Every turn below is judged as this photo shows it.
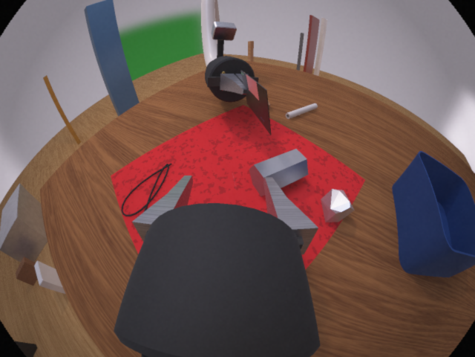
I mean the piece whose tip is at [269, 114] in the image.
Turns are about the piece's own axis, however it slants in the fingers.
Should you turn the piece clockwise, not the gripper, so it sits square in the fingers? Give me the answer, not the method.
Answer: yes
